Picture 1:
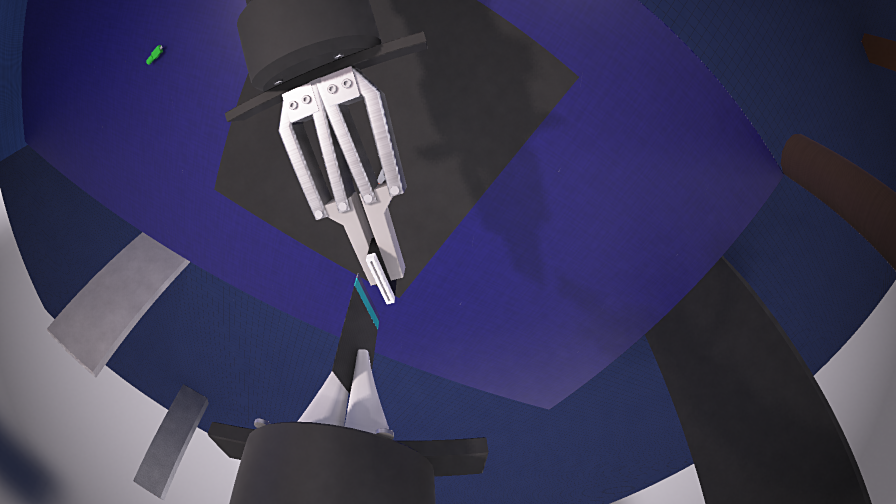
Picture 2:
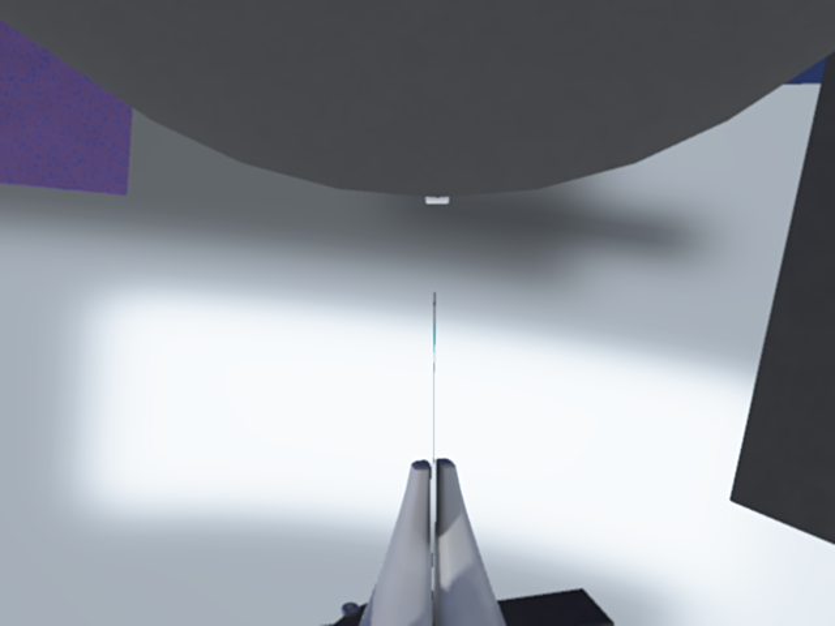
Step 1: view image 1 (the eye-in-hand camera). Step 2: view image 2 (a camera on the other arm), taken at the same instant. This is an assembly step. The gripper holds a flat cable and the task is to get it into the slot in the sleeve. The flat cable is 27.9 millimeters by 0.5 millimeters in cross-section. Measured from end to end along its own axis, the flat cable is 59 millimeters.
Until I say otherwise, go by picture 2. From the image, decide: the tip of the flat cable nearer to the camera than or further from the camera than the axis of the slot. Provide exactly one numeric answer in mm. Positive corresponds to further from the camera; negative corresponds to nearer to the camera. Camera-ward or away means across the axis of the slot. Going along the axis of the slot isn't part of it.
-8.4
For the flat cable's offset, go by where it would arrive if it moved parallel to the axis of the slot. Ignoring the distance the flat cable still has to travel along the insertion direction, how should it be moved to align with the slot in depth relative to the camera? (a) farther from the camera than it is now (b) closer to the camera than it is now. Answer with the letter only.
a
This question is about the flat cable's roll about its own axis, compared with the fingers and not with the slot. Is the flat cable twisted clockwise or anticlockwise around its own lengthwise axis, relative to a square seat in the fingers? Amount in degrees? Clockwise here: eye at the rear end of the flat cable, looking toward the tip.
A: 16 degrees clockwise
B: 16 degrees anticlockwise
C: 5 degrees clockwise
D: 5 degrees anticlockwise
B
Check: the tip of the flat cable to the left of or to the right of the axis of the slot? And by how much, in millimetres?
0.6 mm left
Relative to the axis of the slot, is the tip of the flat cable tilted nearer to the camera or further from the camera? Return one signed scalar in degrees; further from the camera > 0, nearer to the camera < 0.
1
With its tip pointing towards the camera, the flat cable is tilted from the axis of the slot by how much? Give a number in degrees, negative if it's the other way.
-1
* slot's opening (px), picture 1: (380, 282)
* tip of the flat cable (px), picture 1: (369, 295)
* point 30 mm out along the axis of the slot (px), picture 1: (374, 319)
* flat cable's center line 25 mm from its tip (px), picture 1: (361, 331)
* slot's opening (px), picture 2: (437, 203)
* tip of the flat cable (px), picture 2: (434, 298)
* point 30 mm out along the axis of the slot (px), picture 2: (436, 327)
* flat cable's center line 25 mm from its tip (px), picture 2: (433, 404)
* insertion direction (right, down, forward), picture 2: [0.00, -0.99, -0.16]
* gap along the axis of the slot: 21.6 mm
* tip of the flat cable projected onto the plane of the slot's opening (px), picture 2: (435, 203)
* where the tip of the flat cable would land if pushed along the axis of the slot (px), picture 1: (374, 270)
